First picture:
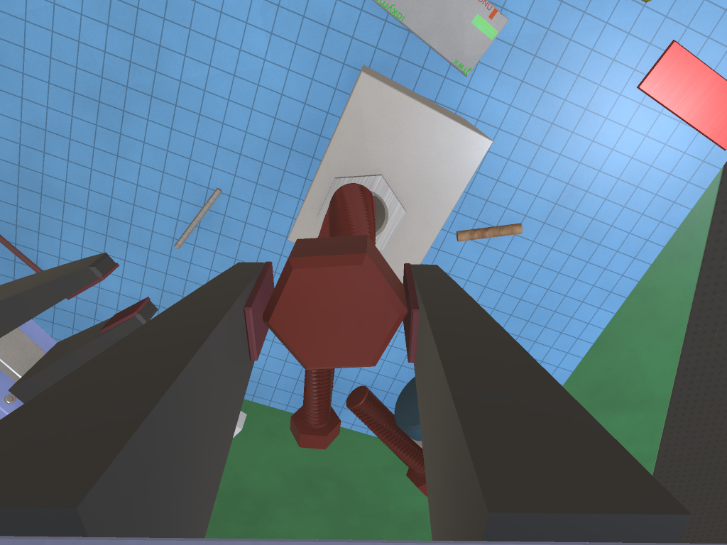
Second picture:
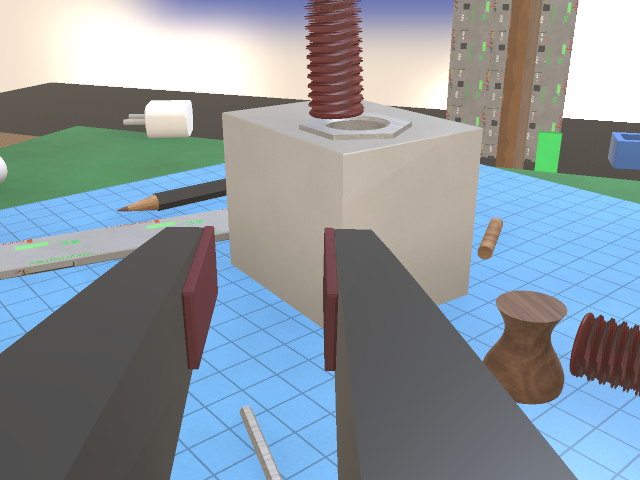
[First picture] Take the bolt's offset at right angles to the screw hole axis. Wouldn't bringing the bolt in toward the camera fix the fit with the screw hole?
No

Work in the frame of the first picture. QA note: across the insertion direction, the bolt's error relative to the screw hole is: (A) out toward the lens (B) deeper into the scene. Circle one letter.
A

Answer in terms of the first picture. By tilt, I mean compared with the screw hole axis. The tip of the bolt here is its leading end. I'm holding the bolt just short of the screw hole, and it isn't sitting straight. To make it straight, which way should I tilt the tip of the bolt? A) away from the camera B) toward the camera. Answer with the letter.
B

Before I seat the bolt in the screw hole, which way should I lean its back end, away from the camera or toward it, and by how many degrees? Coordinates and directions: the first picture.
Away from the camera, by 2.0 degrees.

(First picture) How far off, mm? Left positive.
3.8 mm

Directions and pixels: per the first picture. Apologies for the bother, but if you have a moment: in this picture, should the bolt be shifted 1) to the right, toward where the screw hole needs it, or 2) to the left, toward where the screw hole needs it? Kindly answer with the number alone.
1

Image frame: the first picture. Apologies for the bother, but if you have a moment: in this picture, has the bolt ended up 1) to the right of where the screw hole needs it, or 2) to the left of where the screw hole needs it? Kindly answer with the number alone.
2
